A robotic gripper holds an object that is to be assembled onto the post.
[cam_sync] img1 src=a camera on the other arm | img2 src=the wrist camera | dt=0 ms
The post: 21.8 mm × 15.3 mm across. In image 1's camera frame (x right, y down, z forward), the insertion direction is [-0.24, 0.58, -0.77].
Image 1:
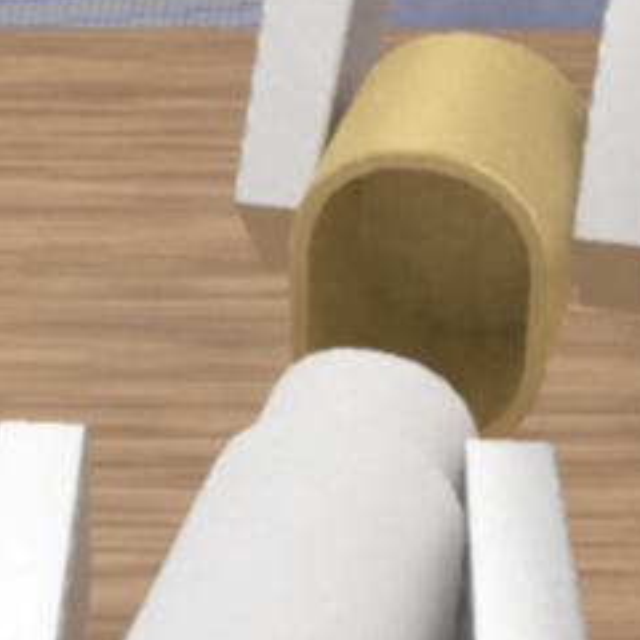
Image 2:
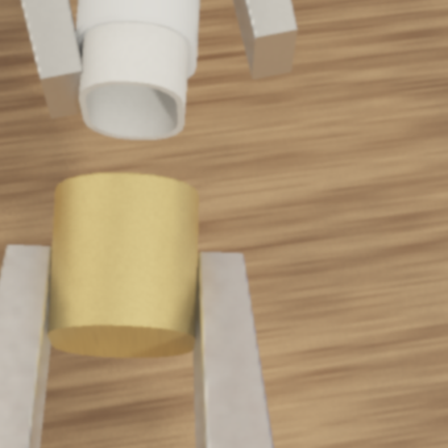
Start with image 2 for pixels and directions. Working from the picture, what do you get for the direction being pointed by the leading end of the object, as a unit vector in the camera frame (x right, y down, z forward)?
[0.02, -0.96, 0.27]
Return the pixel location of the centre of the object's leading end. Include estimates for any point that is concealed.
[127, 199]
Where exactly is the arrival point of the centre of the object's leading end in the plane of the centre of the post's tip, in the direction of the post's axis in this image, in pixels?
[134, 100]
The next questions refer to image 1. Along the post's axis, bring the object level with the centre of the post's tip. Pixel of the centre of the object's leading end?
[365, 426]
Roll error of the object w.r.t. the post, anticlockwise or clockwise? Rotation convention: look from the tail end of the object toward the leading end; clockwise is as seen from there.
clockwise
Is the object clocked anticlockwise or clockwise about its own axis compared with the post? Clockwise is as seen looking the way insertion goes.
clockwise
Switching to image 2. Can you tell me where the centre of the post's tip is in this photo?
[132, 112]
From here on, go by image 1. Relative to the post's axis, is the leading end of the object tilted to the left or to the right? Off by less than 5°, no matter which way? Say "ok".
ok
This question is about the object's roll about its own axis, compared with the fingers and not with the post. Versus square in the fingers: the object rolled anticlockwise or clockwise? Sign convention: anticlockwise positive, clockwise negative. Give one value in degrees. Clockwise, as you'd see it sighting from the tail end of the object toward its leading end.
2
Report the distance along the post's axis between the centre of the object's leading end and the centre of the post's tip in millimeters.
15.4 mm
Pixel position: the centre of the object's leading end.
[417, 308]
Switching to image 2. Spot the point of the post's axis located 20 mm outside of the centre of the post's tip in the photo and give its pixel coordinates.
[123, 239]
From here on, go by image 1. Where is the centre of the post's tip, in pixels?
[370, 476]
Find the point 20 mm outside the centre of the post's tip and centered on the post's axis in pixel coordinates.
[434, 324]
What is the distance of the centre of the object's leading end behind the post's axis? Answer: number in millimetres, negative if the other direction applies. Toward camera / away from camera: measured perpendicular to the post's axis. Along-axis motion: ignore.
-4.1
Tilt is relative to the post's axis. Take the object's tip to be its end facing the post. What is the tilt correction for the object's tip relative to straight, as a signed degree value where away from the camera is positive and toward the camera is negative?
+4°
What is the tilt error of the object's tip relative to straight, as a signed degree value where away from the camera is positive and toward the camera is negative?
-4°
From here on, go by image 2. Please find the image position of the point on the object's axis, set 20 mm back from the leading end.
[122, 338]
